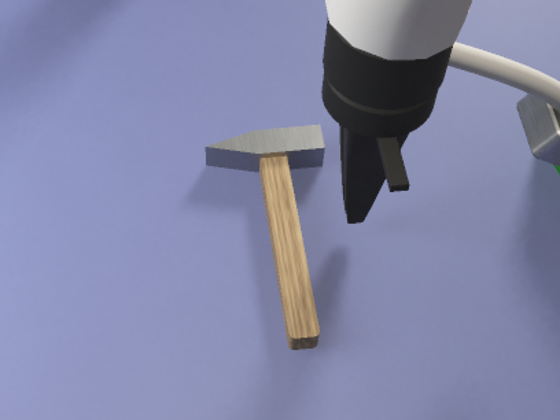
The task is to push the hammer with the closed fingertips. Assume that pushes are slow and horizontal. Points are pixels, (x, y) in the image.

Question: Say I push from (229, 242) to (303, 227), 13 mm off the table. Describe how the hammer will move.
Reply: It slides, and turns counterclockwise by about 20° (seen from above).
